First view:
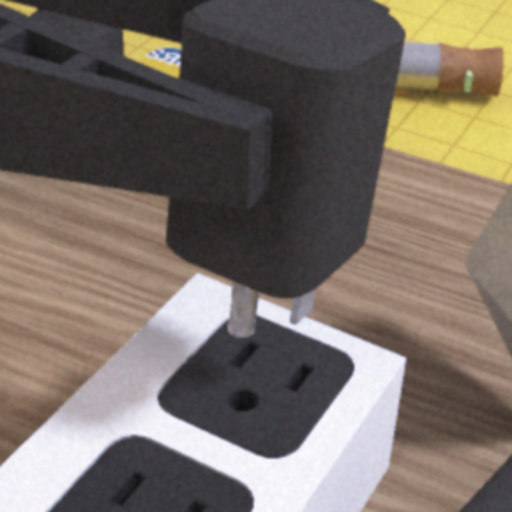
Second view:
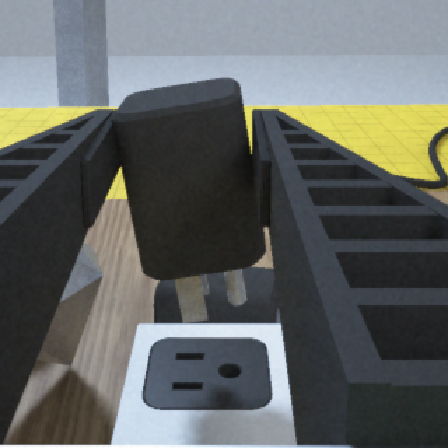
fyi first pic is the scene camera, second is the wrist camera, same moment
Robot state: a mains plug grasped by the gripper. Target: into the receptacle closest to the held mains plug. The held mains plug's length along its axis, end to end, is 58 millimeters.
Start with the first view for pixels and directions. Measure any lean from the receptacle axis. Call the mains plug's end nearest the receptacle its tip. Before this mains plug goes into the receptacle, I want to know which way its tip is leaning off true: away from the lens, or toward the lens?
Toward the lens

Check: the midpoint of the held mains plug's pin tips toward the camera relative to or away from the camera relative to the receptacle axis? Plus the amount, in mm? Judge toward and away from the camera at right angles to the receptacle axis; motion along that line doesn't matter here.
Toward, 2 mm

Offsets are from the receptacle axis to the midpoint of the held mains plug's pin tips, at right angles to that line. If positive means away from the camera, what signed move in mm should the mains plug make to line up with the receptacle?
+2 mm

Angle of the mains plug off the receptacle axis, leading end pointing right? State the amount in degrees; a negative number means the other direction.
-5

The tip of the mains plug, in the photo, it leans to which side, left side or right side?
left
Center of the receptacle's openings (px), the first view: (258, 380)
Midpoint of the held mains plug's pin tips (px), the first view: (257, 317)
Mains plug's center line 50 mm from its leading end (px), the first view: (293, 62)
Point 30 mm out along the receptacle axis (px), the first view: (262, 264)
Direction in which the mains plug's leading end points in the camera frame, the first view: [-0.15, 0.84, 0.53]
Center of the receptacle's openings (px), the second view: (208, 370)
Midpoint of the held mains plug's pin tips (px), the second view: (216, 305)
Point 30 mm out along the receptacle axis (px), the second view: (207, 267)
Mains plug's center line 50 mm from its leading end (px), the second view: (182, 123)
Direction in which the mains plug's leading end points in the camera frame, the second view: [0.16, 0.97, 0.19]
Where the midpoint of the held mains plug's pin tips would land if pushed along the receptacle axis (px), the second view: (216, 369)
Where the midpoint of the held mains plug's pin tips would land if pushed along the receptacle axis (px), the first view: (255, 388)
